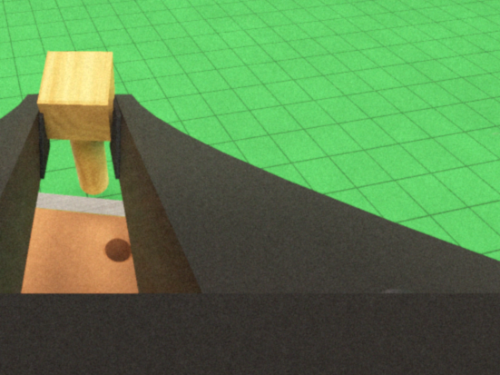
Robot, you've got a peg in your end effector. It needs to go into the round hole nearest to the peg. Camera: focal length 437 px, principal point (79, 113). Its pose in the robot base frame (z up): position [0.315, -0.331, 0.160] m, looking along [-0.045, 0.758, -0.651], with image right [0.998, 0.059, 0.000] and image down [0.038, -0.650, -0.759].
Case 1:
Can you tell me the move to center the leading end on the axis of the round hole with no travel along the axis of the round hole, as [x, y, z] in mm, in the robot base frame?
[9.0, 0.5, 0.0]
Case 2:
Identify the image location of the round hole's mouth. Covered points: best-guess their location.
(118, 248)
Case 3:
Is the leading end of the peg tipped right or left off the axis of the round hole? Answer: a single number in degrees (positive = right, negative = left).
5
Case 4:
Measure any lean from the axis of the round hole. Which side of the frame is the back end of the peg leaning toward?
Left
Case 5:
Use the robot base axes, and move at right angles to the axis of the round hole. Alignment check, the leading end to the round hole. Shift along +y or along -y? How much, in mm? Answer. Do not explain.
+y, 1 mm
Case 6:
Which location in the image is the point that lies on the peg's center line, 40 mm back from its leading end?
(79, 97)
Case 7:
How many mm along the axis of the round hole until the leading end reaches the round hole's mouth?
35 mm
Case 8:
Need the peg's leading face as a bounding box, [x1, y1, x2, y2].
[79, 168, 108, 194]
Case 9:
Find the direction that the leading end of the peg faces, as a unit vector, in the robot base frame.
[0.09, 0.24, -0.97]
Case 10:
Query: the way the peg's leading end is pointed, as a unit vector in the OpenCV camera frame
[0.10, 0.58, 0.81]
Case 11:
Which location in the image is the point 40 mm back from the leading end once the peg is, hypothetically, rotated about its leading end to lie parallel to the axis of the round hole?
(97, 66)
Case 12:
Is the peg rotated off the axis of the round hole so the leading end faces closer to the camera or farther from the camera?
Farther
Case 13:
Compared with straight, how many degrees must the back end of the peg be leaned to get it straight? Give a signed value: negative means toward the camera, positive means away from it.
+14°
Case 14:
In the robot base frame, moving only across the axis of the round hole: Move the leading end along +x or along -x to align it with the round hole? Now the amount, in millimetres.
+x, 9 mm
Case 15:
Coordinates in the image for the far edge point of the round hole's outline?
(118, 236)
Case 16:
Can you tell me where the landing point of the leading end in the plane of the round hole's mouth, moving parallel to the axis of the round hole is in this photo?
(91, 248)
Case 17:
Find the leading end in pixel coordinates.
(93, 181)
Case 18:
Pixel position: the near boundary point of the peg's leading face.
(93, 194)
